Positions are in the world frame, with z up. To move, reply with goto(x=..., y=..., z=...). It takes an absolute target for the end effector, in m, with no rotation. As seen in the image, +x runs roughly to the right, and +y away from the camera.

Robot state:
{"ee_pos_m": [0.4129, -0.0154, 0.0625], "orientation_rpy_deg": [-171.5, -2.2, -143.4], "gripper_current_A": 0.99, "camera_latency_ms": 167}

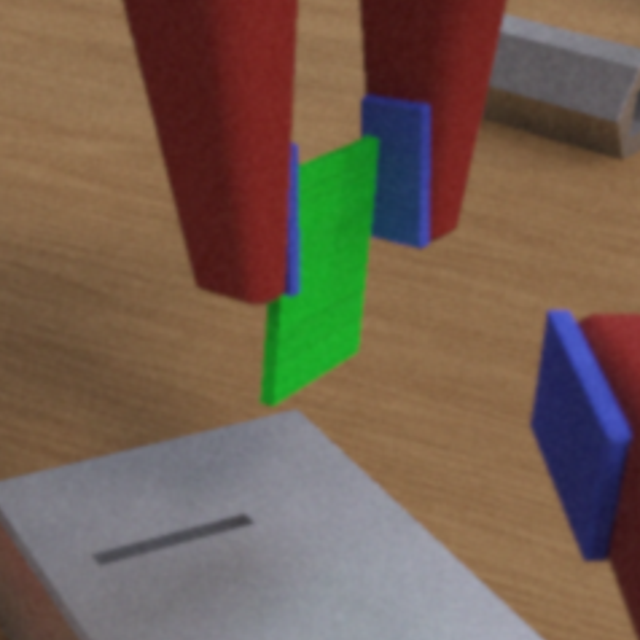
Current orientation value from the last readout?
[-171.5, -2.2, -143.4]
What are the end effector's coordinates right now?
[0.4129, -0.0154, 0.0625]
